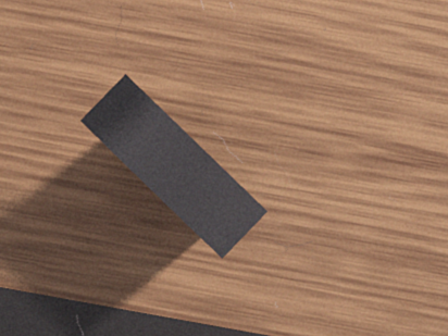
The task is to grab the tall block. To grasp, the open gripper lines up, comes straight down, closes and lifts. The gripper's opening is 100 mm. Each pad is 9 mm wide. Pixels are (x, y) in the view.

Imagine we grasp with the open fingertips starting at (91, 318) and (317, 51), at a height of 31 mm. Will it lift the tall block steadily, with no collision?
Yes.
